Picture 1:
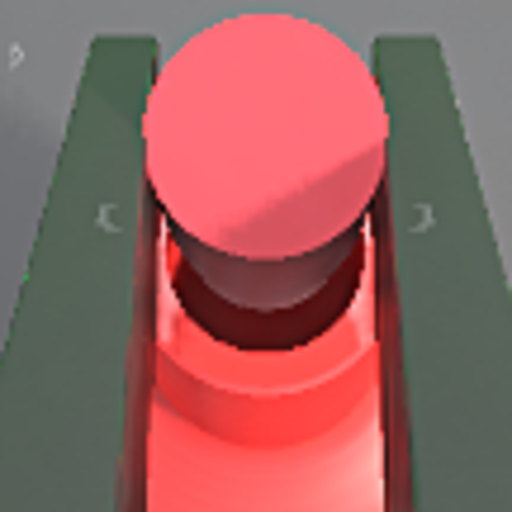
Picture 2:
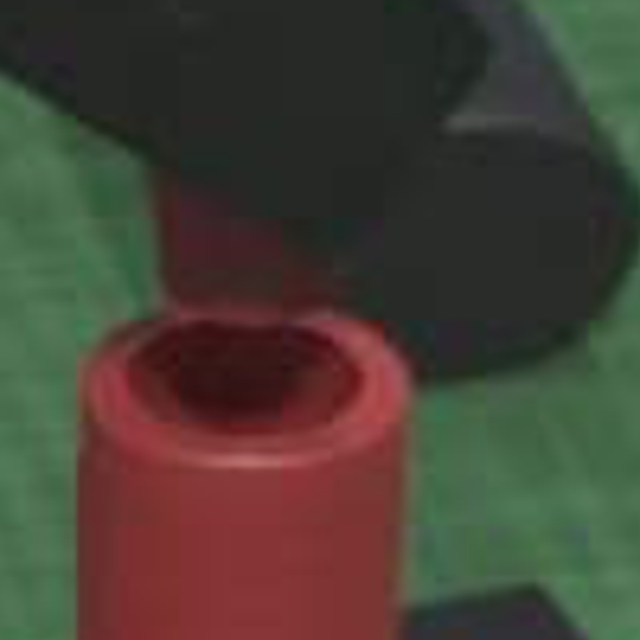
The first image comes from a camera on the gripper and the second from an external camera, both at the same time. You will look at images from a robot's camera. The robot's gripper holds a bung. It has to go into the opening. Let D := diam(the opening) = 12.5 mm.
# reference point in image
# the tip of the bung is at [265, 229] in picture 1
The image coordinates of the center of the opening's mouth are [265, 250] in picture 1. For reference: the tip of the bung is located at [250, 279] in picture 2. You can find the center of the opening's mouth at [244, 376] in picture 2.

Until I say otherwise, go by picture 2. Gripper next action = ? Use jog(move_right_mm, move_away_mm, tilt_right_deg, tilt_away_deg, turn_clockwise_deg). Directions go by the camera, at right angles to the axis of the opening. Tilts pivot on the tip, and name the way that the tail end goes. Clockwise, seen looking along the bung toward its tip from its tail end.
jog(-0.1, -0.1, 0, 0, 0)
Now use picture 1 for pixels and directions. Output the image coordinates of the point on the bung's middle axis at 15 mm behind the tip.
[265, 177]
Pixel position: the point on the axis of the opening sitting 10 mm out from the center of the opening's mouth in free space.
[265, 218]
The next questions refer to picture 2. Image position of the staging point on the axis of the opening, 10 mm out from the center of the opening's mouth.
[249, 210]
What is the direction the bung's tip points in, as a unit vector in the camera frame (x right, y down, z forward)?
[0.03, 0.85, 0.53]
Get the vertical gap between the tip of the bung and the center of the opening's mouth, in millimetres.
5.9
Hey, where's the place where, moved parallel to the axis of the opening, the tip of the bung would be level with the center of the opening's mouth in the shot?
[247, 375]
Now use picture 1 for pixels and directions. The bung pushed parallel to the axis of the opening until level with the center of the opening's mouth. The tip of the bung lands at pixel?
[265, 247]
